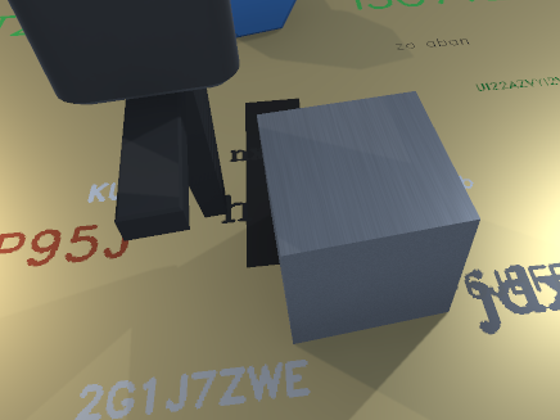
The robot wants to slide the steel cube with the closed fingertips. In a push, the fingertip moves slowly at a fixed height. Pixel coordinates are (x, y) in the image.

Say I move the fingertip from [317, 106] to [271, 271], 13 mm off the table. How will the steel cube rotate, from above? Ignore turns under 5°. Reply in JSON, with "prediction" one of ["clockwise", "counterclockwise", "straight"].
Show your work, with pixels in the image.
In the image, it goes mostly down.
The center of mass is at [355, 215]. Projected to the push's height, it's at [354, 239].
The push's line passes left of the center of mass.
Pushing down, left of the center of mass, turns it counterclockwise.
Answer: {"prediction": "counterclockwise"}
